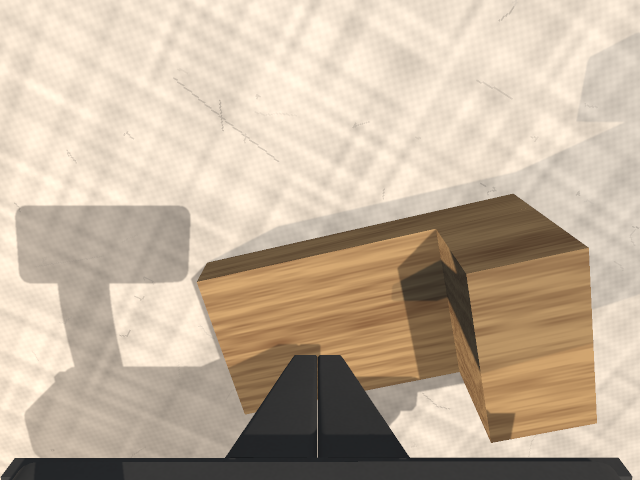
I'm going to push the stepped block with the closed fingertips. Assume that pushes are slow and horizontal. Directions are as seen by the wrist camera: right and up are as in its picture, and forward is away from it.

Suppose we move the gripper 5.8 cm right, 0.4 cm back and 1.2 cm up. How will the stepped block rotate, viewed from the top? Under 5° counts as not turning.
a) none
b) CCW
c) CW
a

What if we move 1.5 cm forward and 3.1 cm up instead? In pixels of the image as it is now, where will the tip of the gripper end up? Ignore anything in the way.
[317, 258]

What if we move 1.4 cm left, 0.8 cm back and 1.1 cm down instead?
[268, 407]

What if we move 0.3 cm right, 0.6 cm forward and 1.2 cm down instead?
[328, 394]
